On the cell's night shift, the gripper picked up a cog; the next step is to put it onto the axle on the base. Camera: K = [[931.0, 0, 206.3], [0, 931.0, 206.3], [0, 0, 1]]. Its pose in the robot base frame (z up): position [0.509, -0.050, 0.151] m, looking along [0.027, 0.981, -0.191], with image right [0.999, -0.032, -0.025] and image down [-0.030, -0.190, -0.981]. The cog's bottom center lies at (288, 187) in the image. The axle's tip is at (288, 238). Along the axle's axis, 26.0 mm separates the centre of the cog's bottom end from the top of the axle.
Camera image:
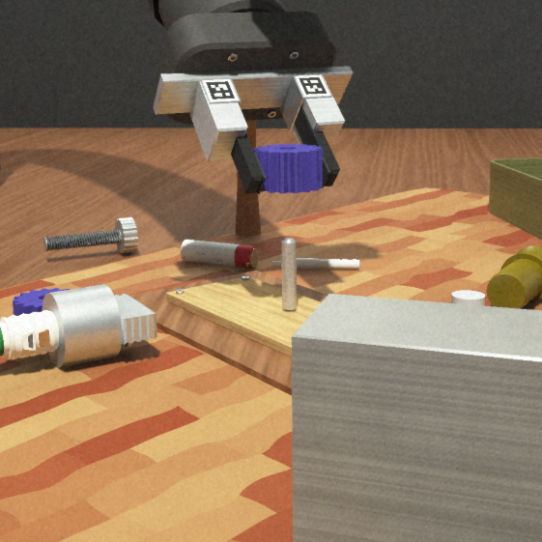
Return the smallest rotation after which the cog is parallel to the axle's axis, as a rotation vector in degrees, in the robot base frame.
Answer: [0, 0, 0]
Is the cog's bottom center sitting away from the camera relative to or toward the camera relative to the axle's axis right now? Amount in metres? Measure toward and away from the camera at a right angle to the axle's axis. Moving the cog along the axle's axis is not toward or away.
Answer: 0.000 m
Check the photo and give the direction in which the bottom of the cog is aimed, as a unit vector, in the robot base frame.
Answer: [0.00, 0.00, -1.00]
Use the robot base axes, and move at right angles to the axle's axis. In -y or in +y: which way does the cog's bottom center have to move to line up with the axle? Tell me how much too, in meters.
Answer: 0.000 m
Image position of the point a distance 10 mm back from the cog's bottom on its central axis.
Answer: (288, 167)
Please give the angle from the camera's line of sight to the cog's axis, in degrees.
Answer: 80
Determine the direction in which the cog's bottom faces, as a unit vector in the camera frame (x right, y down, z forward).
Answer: [0.03, 0.98, 0.19]
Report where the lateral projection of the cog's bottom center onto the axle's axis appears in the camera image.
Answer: (288, 187)
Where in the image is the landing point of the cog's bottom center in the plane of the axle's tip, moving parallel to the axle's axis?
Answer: (288, 238)
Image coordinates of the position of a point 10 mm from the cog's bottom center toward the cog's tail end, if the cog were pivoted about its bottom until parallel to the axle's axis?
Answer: (288, 167)
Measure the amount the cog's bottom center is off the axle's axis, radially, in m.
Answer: 0.000
